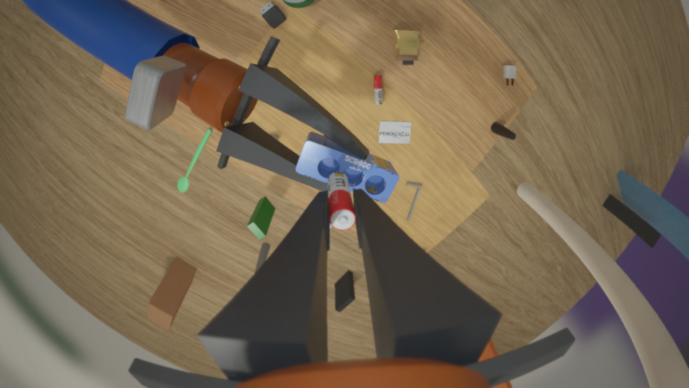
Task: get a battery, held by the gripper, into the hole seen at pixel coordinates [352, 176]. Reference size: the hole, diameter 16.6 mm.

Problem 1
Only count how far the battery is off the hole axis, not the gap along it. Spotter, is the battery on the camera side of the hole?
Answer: Yes
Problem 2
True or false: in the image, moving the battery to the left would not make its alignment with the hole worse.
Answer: False
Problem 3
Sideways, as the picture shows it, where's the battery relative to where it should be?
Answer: Too far left
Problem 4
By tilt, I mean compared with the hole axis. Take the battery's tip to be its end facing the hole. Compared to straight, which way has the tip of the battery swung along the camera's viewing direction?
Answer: Toward the camera
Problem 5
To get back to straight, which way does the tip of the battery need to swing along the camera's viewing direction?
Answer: Away from the camera
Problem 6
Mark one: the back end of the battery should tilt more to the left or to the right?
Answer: left
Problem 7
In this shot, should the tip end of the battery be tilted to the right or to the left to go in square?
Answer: It should be tilted to the right.
